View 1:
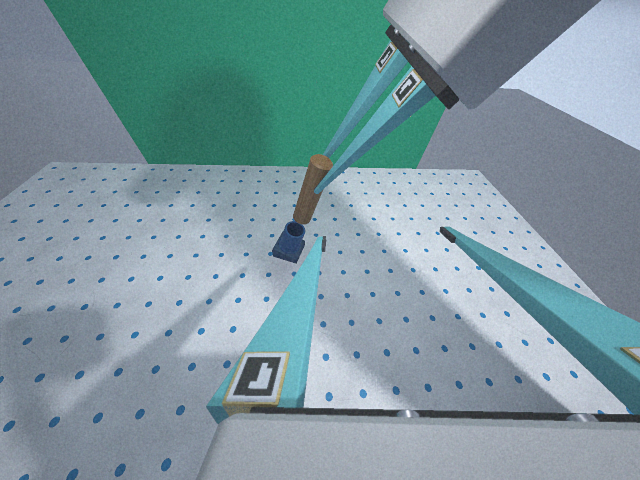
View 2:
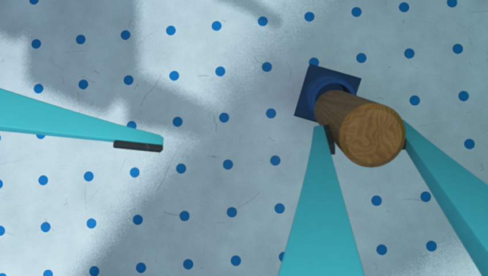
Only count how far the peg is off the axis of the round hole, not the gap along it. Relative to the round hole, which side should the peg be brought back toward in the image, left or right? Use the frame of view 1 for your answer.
Left

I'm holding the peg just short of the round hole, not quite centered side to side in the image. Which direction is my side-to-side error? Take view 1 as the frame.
Rightward.

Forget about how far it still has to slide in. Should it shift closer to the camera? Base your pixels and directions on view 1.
No

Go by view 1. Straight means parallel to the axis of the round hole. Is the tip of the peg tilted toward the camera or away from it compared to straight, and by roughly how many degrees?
Toward the camera, 3°

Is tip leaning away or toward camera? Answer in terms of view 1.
toward
